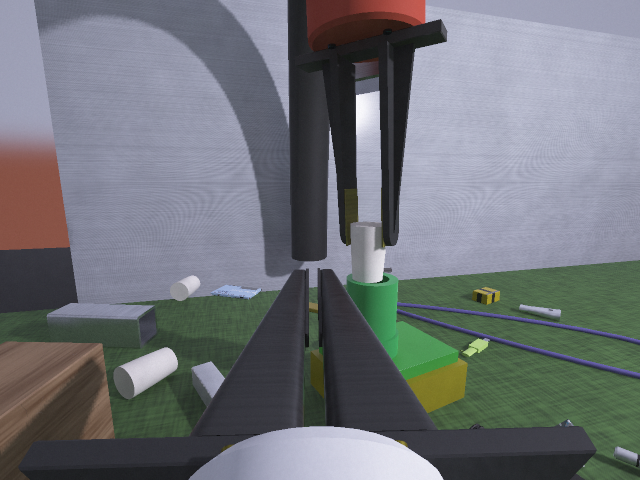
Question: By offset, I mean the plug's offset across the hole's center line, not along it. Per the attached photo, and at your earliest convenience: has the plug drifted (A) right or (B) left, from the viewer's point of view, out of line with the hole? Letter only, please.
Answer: B

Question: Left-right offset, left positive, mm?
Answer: 3 mm

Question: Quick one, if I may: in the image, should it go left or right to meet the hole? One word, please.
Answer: right
